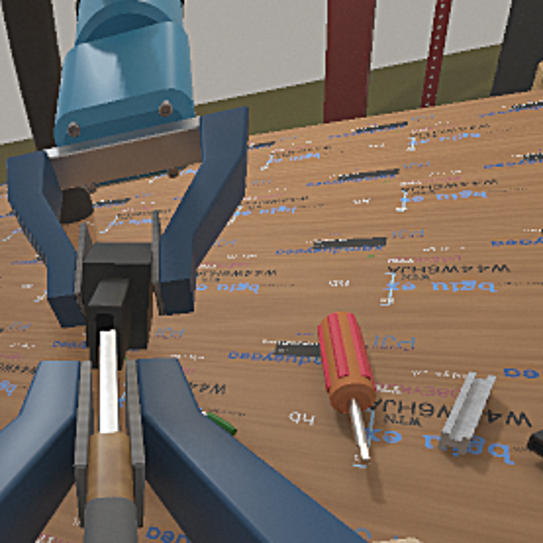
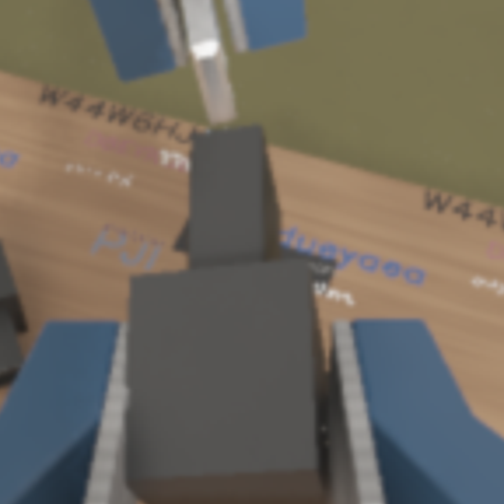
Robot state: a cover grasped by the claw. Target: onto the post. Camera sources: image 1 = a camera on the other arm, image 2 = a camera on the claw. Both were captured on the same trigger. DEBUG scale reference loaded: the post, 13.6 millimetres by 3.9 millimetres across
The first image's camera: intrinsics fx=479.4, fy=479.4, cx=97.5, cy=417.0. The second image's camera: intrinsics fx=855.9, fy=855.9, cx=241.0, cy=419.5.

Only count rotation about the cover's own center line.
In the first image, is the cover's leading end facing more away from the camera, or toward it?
toward

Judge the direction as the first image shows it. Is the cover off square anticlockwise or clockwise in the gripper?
clockwise

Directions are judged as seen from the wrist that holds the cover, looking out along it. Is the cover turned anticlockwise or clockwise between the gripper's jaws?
anticlockwise
